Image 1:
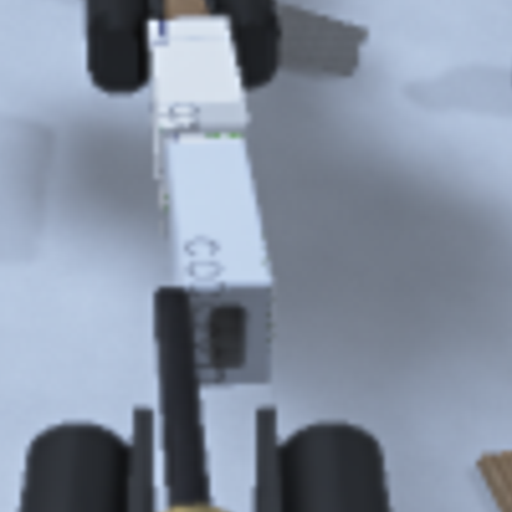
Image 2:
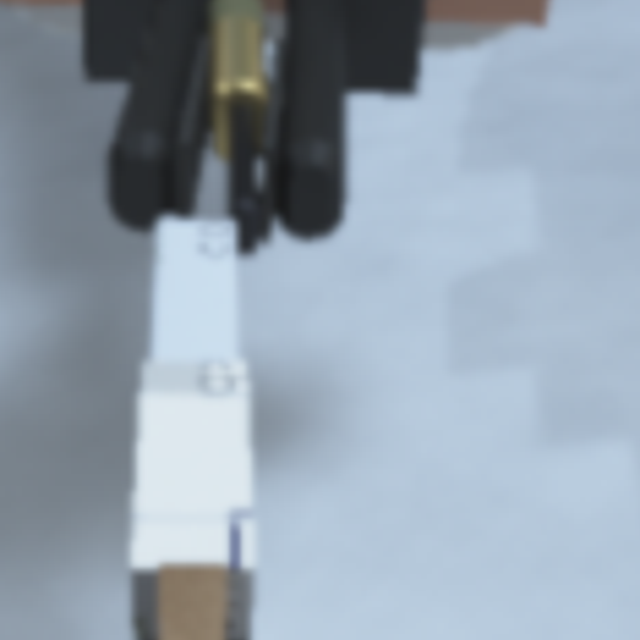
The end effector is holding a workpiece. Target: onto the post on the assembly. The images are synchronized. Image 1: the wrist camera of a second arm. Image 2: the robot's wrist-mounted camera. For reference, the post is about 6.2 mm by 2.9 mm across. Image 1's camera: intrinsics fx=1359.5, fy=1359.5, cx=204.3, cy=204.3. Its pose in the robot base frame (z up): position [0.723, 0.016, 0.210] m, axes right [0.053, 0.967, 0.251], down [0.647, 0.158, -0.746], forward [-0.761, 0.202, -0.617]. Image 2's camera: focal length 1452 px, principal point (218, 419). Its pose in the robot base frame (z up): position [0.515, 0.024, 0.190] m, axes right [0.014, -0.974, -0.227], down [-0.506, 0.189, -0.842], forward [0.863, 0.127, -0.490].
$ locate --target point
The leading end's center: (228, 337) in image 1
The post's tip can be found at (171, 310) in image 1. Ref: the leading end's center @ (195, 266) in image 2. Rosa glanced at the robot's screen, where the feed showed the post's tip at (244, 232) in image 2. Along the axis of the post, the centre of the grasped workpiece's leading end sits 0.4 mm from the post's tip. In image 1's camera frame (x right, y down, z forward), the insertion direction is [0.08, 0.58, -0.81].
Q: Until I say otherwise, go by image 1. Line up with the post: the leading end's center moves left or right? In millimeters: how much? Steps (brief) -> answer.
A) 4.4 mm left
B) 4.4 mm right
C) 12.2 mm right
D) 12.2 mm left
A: Leading end at (228, 337), post at (171, 310)
Gap along the axis ≈ 0.4 mm
Pushed straight on, it lands at (228, 341)
Its miss has a component of 53.6 px right
Scale that way ≈ 12.26 px/mm
Offset = 53.6 / 12.26 = 4.4 mm
Final answer: A
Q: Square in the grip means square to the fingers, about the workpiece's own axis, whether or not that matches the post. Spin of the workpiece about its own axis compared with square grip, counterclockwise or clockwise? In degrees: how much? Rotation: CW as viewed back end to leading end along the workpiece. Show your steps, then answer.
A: Across its leading end, its midline runs from (183, 340) to (273, 335)
Square in the fingers, that would run from (183, 340) to (273, 335)
So it's rolled about 0°
Final answer: 0 deg
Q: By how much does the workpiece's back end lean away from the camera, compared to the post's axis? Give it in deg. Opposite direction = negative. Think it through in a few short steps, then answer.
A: Leading end at (228, 337)
50 mm back along its center line: (187, 64)
If it were straight, that would be at (188, 45)
The difference has a component of 18.5 px away from the camera
At about 7.76 px/mm, that's 18.5 / 7.76 = 2.4 mm
Its back end leans asin(2.4 / 50) = 3° that way, so its leading end points towards the camera
Final answer: 3
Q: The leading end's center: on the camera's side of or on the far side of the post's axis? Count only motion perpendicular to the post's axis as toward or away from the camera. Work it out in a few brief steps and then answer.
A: Image 1: leading end at (228, 337), post at (171, 310)
Image 2: leading end at (195, 266), post at (244, 232)
Let g be the gap along the axis, d the offset away from image 1's camera, and s the offset to the right in image 1
s ≈ 4.4 mm
In image 1 it looks -2.6 mm out along the axis: 0.64 g - 0.77 d + 0.02 s = -2.6
In image 2 it looks 3.0 mm out along the axis: 0.47 g + 0.87 d - 0.13 s = 3.0
Solving: g = 0.4 mm, d = 3.9 mm
Final answer: Far side
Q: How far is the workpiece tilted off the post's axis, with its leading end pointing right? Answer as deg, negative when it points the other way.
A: 0
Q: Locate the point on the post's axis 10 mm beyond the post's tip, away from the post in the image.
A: (165, 236)
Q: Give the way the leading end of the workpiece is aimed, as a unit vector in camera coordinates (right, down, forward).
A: [0.08, 0.54, -0.84]
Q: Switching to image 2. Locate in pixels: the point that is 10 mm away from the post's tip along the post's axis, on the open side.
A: (246, 285)
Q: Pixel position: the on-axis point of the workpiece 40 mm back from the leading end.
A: (192, 550)
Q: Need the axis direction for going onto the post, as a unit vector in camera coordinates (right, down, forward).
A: [-0.01, -0.58, 0.82]
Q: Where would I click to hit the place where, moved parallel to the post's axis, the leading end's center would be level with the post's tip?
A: (195, 264)
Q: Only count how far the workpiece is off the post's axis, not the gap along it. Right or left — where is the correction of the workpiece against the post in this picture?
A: Right
